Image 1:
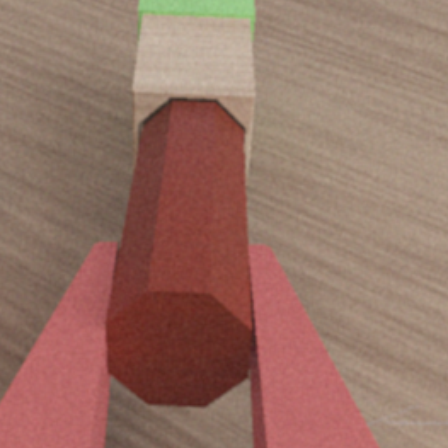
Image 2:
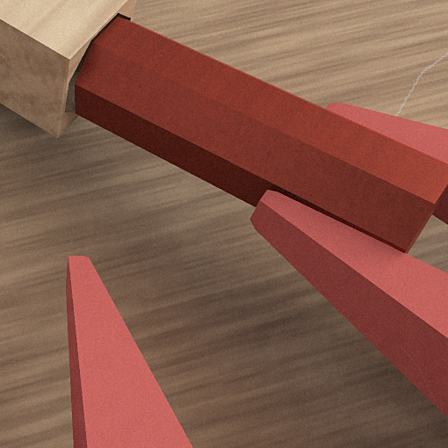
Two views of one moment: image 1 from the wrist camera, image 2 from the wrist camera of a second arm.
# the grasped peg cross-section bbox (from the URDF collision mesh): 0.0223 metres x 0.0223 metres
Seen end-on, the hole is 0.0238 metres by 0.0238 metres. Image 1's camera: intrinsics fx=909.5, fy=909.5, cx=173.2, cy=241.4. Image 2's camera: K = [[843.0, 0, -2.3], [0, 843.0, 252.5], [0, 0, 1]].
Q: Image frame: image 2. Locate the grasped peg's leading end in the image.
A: x=104, y=67

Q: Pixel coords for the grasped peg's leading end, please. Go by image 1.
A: x=192, y=148

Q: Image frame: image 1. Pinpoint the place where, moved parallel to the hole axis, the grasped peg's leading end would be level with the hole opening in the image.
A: x=192, y=144

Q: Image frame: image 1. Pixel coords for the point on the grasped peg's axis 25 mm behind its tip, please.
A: x=188, y=203

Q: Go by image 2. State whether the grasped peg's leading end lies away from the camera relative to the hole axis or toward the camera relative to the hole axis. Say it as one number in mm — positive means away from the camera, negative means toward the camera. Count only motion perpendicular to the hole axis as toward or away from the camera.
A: 0

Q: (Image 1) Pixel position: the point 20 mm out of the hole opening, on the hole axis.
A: x=189, y=197

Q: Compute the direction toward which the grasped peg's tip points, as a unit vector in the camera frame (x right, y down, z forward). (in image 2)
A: [-0.77, -0.49, 0.40]

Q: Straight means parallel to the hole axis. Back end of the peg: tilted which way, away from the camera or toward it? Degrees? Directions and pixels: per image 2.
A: Toward the camera, 6°

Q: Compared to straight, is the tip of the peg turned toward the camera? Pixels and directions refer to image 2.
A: No

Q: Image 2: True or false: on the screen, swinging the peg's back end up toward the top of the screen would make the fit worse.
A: True

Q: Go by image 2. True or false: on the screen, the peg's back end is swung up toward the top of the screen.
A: True

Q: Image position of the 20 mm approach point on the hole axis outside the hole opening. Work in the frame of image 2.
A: x=174, y=109

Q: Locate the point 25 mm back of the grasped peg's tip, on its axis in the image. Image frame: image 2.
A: x=203, y=115

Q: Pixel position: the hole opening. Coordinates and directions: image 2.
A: x=97, y=65

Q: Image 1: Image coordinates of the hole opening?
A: x=191, y=144

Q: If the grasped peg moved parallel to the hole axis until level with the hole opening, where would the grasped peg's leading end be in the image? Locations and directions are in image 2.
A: x=98, y=64

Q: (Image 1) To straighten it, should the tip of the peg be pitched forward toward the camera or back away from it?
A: The tip should be pitched forward toward the camera.

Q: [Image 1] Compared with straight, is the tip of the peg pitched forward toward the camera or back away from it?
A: The tip is pitched back away from the camera.
